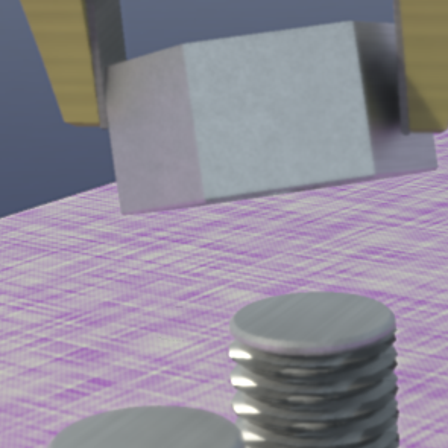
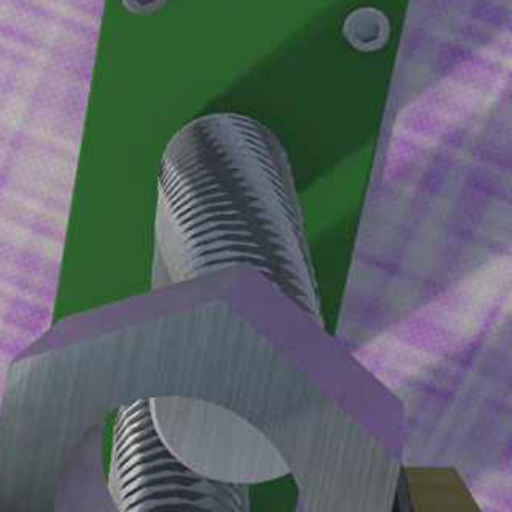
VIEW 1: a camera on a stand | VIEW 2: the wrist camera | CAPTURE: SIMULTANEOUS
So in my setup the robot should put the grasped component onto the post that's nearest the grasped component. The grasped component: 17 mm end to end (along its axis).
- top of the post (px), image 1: x=311, y=315
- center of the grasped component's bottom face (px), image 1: x=281, y=192
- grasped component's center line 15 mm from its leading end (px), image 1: x=262, y=63
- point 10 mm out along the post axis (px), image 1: x=308, y=232
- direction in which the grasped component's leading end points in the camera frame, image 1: [0.14, 0.99, -0.04]
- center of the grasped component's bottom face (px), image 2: x=209, y=456
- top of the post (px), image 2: x=243, y=402
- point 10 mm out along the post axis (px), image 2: x=248, y=456
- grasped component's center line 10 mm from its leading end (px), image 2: x=191, y=493
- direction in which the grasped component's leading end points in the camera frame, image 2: [0.20, -0.02, 0.98]
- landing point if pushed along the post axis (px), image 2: x=206, y=381
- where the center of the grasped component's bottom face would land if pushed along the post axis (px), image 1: x=286, y=308
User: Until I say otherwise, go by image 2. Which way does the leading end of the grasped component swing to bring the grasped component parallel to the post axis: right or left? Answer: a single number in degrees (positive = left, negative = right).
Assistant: 8.9
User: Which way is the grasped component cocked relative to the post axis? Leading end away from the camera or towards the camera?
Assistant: away
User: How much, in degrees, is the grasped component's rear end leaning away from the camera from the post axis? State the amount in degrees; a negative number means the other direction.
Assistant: -13.8
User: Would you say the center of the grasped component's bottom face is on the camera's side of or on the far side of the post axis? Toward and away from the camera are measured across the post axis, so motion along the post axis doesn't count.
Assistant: camera's side
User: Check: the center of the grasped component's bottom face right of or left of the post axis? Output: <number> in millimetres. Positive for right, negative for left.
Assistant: -3.6
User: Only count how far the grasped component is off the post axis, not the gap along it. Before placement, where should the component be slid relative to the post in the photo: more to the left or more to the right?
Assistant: It should be slid more to the right.
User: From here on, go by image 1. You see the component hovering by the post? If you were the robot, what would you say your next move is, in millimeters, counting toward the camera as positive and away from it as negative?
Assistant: +3.2 mm
